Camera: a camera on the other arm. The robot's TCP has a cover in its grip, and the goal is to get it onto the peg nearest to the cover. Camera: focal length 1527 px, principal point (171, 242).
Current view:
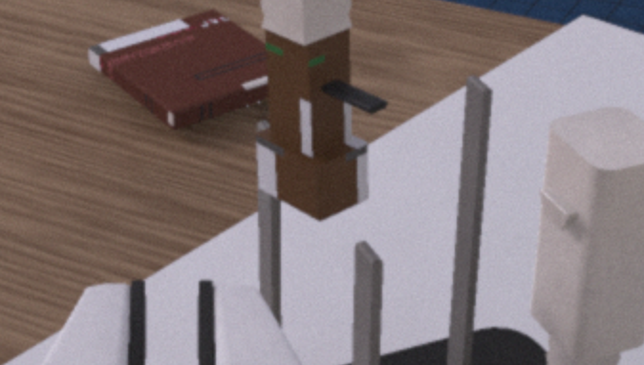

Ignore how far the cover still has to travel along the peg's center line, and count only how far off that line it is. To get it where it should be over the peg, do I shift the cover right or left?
right

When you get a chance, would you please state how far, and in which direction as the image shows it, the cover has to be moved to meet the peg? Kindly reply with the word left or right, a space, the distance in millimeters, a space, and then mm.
right 7.6 mm

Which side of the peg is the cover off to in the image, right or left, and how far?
Left, 7.6 mm

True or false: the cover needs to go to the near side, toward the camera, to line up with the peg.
False

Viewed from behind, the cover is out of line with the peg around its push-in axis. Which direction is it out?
Counterclockwise

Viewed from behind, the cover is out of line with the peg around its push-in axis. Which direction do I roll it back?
Clockwise

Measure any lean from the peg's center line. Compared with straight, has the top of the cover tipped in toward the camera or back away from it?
It has tipped 3 degrees back away from the camera.

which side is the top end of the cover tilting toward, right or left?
left
